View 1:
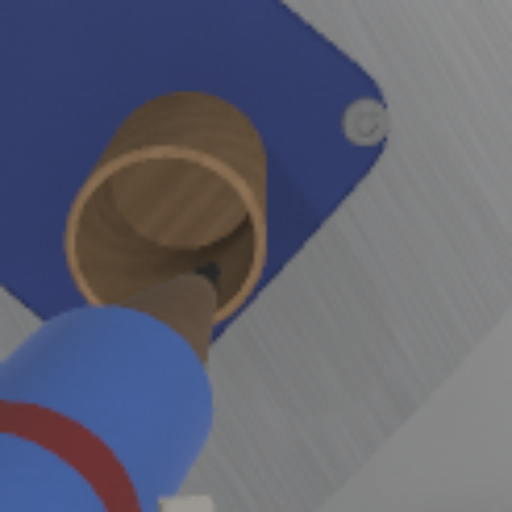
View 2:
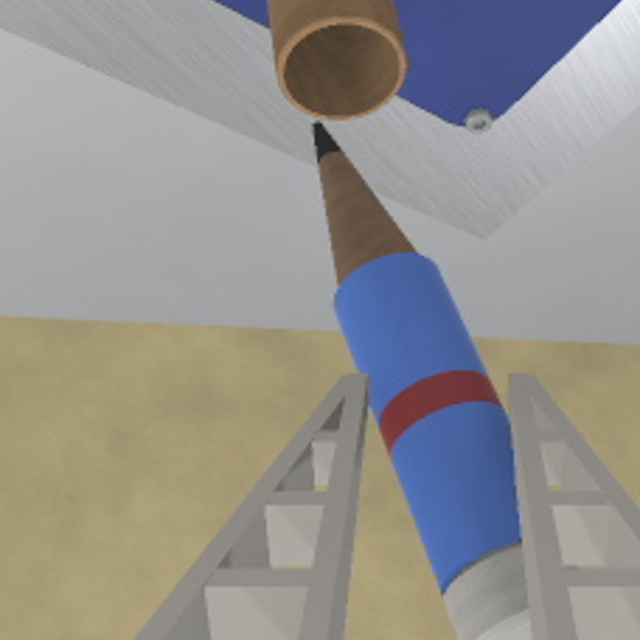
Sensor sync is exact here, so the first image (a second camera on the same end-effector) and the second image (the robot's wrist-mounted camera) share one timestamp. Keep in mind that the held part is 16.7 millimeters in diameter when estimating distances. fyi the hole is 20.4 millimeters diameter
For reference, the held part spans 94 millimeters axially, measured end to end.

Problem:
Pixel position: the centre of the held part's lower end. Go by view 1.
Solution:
(212, 269)
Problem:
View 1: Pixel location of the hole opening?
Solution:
(164, 243)
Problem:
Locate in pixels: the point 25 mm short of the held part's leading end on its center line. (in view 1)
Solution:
(152, 348)
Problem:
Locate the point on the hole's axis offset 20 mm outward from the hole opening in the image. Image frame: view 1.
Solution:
(150, 291)
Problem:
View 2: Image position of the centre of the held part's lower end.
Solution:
(317, 125)
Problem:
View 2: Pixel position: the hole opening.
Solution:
(342, 72)
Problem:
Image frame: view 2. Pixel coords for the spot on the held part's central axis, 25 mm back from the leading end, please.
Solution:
(361, 230)
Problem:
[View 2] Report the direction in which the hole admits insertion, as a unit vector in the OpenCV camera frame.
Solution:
[-0.17, -0.83, 0.53]
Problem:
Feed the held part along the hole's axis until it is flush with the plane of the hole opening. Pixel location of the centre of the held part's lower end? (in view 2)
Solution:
(309, 77)
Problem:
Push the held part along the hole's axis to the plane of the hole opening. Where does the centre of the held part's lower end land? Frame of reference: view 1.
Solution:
(216, 242)
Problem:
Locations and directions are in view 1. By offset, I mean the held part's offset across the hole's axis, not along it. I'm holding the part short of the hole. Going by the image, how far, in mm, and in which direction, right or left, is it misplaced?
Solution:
5.8 mm, right
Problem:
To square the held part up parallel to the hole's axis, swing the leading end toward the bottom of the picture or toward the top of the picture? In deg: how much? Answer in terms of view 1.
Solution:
down, 2°
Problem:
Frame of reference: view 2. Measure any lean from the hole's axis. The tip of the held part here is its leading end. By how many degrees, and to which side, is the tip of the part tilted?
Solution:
10° to the left
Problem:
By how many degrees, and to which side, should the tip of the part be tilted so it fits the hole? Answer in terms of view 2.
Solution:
10° to the right
